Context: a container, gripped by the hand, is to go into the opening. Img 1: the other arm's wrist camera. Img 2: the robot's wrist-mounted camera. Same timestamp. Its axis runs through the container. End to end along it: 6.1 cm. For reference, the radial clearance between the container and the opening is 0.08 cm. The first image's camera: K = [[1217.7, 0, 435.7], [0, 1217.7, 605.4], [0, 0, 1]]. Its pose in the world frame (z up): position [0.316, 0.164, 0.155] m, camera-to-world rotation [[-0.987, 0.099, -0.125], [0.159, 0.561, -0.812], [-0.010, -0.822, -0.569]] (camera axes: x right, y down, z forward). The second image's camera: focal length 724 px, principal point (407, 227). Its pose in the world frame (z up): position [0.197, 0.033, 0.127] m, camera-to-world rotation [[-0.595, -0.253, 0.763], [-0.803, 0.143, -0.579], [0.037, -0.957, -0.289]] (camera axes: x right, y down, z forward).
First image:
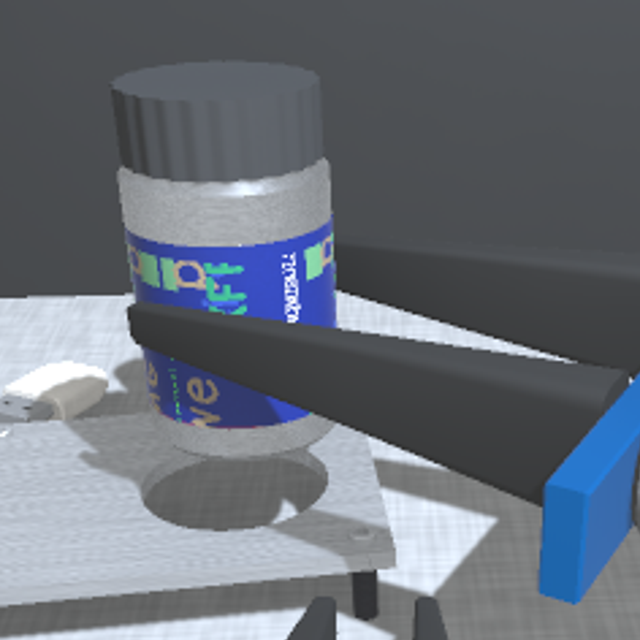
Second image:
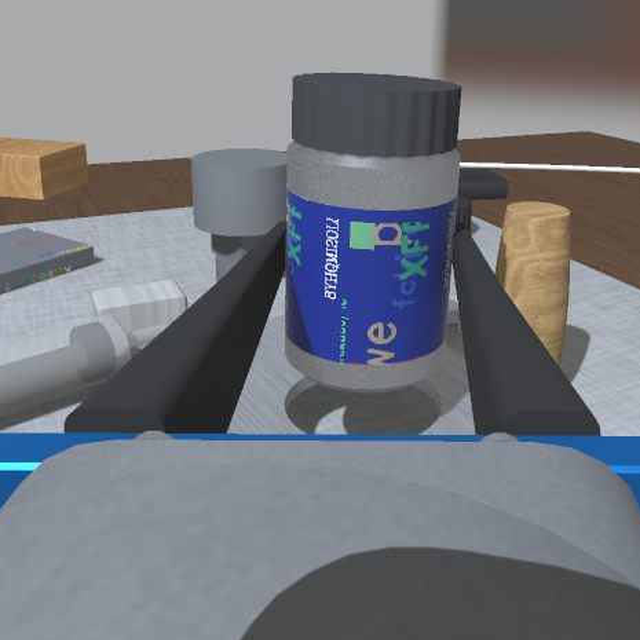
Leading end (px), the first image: (248, 424)
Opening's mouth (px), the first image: (235, 482)
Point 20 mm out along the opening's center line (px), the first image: (224, 389)
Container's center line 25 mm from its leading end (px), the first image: (236, 296)
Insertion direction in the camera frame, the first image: [0.01, 0.82, 0.57]
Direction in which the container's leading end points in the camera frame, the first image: [0.00, 0.83, 0.55]
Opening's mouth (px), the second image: (363, 400)
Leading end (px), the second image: (364, 357)
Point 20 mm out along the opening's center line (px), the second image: (365, 322)
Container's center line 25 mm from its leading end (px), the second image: (369, 252)
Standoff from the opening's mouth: 13.7 mm
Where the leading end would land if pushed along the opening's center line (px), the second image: (363, 411)
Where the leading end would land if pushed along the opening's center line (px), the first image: (255, 487)
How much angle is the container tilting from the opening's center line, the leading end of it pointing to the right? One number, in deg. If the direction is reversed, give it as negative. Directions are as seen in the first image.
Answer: -1
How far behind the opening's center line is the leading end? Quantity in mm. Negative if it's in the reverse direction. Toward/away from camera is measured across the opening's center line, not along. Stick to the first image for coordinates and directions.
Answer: -2.7
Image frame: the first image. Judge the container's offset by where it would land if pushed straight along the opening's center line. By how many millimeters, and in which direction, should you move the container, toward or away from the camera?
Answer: 2.7 mm away from the camera
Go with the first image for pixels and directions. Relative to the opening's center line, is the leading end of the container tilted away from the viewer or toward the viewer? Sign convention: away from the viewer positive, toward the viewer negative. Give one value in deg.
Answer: -1
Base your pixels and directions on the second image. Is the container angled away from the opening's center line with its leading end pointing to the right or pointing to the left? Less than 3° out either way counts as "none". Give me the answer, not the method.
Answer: none
